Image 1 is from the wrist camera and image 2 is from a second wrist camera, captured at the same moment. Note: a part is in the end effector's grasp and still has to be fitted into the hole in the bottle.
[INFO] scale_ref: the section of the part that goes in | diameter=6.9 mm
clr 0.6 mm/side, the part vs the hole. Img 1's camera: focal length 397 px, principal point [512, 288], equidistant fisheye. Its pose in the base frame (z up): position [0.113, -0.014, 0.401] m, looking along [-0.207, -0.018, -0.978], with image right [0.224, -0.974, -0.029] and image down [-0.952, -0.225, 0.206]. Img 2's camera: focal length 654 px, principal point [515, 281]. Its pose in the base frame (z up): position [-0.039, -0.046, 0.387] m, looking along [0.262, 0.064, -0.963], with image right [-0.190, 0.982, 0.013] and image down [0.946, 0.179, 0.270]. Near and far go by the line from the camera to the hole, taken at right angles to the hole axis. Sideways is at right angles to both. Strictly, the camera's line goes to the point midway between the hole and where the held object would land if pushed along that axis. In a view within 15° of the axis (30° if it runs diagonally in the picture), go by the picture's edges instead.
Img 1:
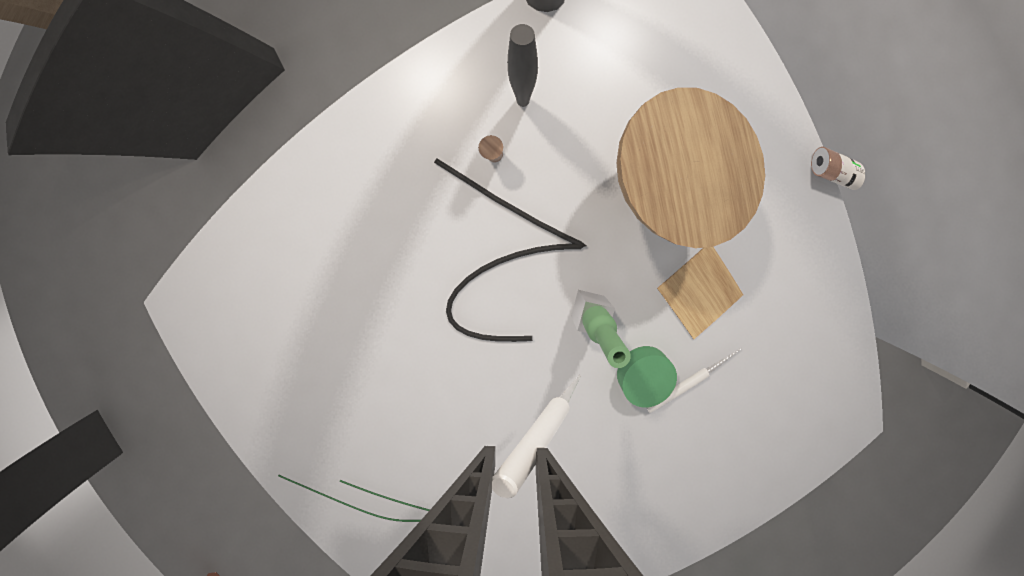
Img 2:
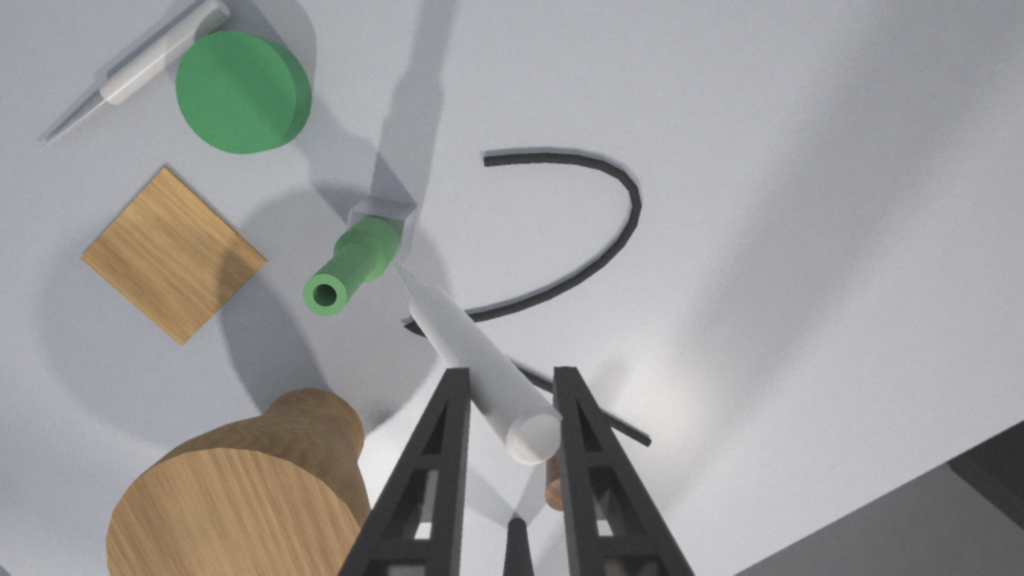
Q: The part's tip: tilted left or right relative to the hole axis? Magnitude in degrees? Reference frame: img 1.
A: 17° right
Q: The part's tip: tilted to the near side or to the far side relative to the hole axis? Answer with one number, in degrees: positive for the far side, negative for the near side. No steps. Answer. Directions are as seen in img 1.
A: +12
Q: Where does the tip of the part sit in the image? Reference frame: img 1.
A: [579, 375]
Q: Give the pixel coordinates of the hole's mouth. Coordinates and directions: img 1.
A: [619, 357]
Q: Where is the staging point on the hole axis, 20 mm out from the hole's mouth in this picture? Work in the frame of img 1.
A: [626, 369]
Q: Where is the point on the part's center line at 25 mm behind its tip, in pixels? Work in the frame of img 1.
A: [569, 390]
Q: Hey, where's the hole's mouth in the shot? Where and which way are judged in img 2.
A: [324, 295]
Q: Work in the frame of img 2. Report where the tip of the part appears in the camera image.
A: [394, 261]
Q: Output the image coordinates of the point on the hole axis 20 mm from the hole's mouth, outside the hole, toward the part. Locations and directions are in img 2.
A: [307, 313]
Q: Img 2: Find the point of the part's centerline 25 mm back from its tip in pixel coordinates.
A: [410, 281]
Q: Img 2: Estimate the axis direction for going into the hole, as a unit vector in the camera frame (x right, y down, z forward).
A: [-0.01, -0.27, 0.96]
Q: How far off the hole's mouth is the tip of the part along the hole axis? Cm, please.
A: 0.15 cm
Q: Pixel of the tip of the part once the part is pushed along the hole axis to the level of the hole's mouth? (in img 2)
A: [394, 260]
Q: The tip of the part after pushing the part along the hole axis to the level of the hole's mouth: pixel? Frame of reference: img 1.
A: [579, 374]
